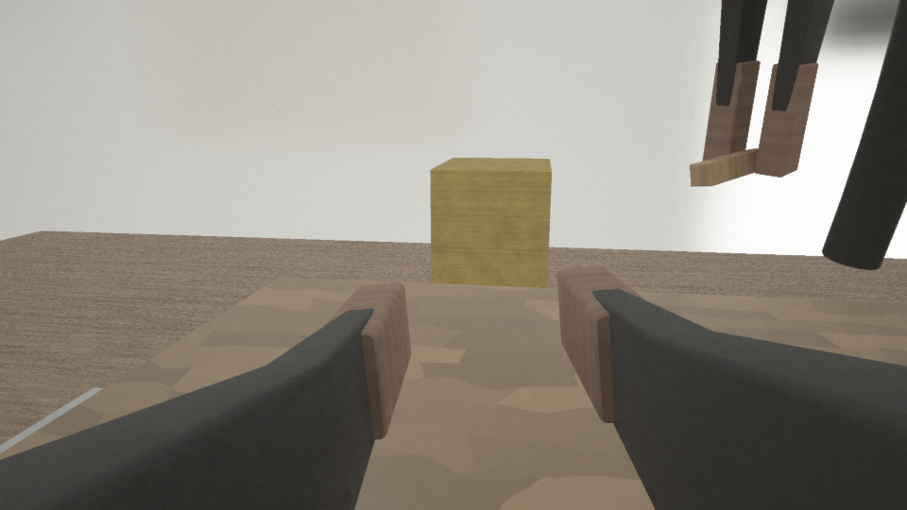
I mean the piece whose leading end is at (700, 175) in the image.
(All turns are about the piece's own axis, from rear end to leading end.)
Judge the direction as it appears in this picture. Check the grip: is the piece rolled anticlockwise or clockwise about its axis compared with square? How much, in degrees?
12° anticlockwise
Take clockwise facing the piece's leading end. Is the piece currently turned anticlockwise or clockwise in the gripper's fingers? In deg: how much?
12° anticlockwise
